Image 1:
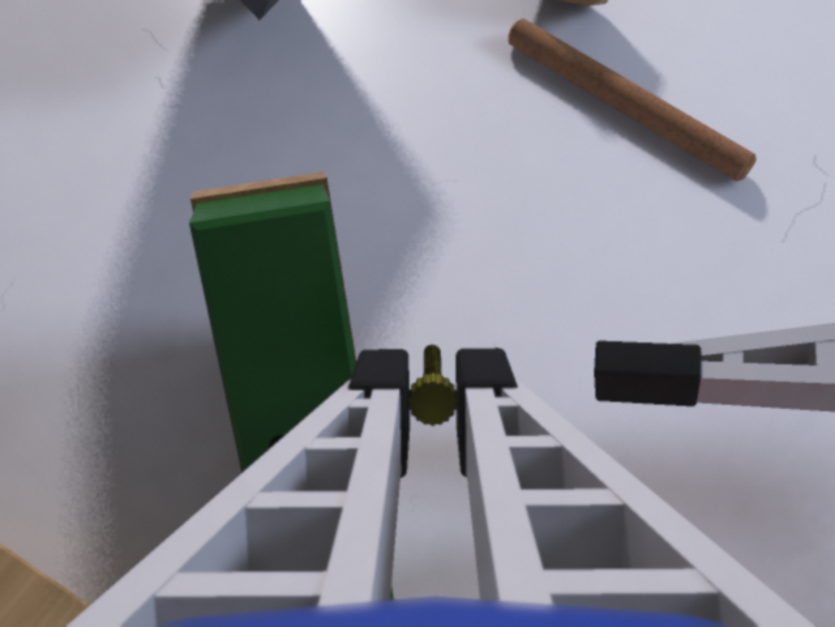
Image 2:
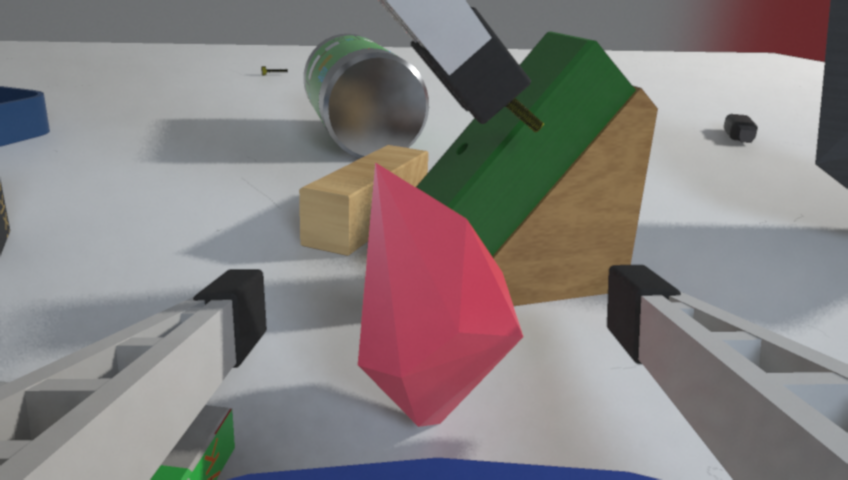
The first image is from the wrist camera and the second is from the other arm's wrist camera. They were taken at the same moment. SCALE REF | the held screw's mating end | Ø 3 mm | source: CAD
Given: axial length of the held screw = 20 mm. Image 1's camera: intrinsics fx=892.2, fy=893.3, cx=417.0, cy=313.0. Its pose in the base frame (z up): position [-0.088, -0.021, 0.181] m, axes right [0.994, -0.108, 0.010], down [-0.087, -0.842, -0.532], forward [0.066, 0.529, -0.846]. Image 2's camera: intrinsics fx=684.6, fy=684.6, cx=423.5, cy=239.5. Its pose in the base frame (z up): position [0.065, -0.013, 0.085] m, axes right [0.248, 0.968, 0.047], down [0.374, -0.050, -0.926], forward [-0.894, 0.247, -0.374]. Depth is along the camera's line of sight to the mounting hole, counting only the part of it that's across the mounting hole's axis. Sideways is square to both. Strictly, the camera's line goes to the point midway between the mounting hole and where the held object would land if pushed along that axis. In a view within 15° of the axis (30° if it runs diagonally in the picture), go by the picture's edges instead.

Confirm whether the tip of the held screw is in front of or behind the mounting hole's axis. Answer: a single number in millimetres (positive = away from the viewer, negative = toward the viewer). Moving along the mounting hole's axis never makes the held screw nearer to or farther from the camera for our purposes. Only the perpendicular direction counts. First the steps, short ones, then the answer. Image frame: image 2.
Image 2: leading end at [539, 127], mounting hole at [462, 148]
Image 1: leading end at [432, 352], mounting hole at [280, 446]
Let g be the gap along the axis, d the offset away from image 2's camera, and s the offset downward in image 2
s ≈ -16.4 mm
In image 2 it looks -9.6 mm out along the axis: 0.89 g + 0.46 d + 0.02 s = -9.6
In image 1 it looks 25.5 mm across the axis (right is positive): -1.0 d = 25.5
Solving: g = 2.8 mm, d = -25.5 mm
Final answer: -25.5
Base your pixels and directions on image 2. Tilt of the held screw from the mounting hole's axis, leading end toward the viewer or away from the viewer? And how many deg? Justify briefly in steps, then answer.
If it were straight, the held screw would be seen about 59° from end-on
It's seen about 69° from end-on
Its rear end leans 69 - 59 = 10° away from the viewer, so its leading end points toward the viewer
Final answer: 10 degrees toward
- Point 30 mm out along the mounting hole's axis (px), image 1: [284, 537]
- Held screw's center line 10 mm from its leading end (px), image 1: [432, 376]
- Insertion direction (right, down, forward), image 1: [-0.16, -0.28, 0.95]
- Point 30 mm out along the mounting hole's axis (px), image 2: [381, 73]
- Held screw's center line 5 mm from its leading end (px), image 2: [523, 113]
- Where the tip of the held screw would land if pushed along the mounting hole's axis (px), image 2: [546, 135]
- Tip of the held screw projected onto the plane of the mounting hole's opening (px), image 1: [429, 346]
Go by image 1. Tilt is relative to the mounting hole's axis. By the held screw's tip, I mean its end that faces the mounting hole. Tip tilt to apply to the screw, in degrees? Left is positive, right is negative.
+11°
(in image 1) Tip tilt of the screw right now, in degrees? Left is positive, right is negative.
-11°
